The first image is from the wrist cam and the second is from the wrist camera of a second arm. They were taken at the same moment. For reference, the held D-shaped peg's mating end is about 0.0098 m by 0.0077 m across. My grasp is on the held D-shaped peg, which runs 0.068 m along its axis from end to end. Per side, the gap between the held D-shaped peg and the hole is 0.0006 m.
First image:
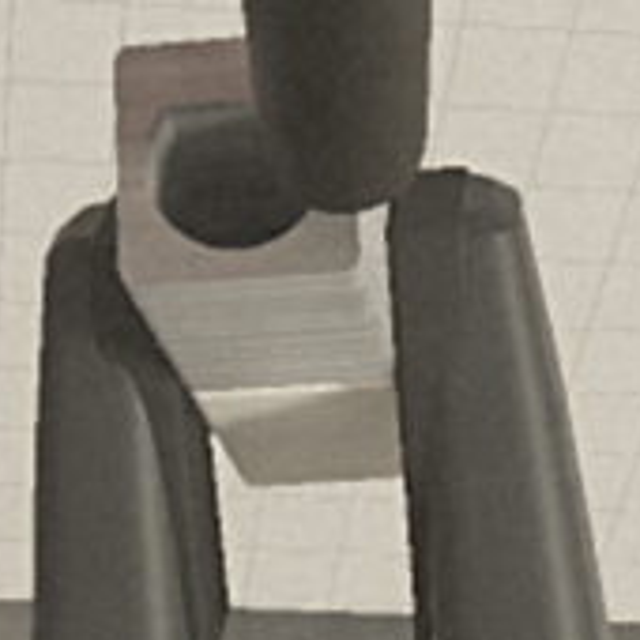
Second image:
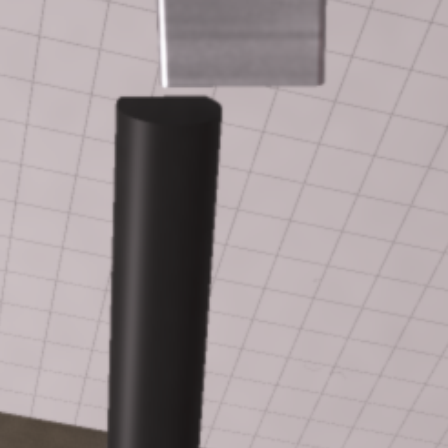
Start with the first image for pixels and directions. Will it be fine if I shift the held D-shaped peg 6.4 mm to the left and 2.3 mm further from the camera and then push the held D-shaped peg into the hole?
No. Swing the held D-shaped peg's back end 5 deg to the left, pivoting on its tip. Twist it 16 deg anticlockwise, as seen from its back end. Then make that move, and push it straight in.
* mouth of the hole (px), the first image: (236, 157)
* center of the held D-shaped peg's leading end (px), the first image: (343, 130)
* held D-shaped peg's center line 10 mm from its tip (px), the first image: (340, 66)
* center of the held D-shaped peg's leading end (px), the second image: (169, 106)
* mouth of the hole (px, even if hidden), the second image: (242, 60)
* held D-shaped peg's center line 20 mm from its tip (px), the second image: (160, 302)
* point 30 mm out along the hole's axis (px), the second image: (245, 353)
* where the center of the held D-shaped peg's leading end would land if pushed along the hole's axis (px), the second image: (167, 62)
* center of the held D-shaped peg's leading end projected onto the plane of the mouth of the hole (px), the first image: (350, 154)

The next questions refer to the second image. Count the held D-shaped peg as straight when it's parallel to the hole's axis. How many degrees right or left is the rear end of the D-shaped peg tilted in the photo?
5° left.

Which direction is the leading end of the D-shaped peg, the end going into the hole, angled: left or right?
right
